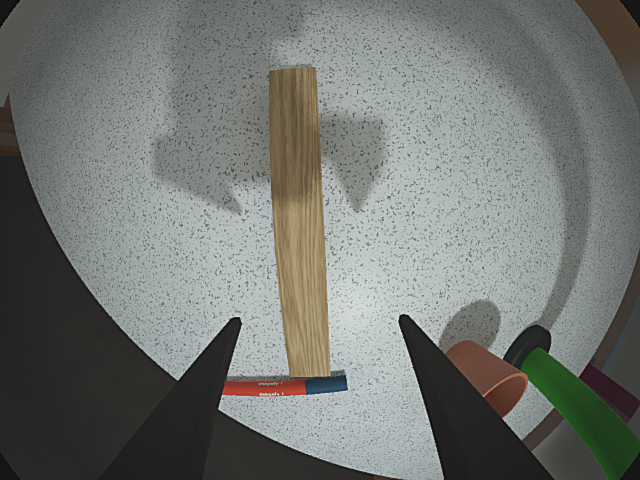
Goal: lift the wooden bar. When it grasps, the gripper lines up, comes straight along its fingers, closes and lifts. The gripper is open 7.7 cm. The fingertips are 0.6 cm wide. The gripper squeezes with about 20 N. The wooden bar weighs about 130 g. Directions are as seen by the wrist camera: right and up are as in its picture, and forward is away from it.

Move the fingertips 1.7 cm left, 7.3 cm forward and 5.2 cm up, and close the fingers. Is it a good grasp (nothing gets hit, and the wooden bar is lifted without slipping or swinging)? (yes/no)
yes

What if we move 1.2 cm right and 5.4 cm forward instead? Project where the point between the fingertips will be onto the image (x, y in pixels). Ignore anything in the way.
(336, 295)

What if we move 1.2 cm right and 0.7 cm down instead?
(345, 334)

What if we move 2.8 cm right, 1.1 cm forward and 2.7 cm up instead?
(374, 264)

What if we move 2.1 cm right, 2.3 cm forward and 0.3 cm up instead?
(356, 303)
